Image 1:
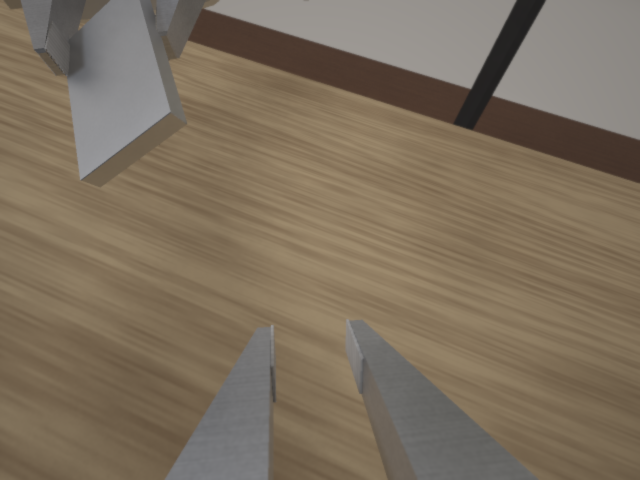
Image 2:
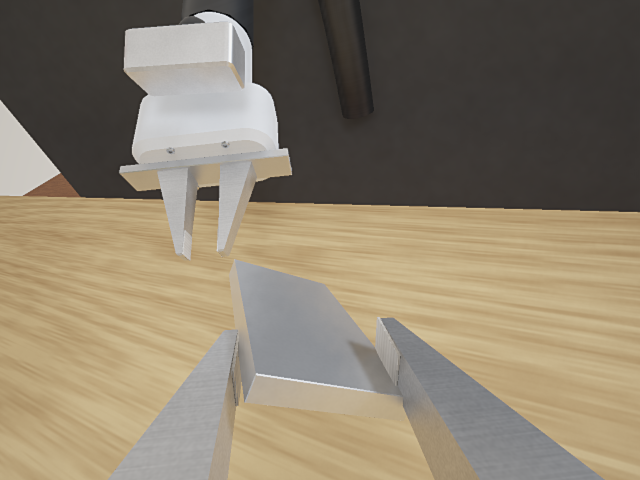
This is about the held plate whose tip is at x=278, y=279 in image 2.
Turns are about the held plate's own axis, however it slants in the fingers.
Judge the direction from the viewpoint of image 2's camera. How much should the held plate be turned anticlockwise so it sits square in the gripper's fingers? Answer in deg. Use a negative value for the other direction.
23.6
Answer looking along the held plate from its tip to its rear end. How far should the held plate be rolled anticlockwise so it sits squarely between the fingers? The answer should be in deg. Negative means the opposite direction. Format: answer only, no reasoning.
-23.6
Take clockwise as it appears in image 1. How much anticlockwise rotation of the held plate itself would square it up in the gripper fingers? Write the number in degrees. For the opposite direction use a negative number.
-23.6
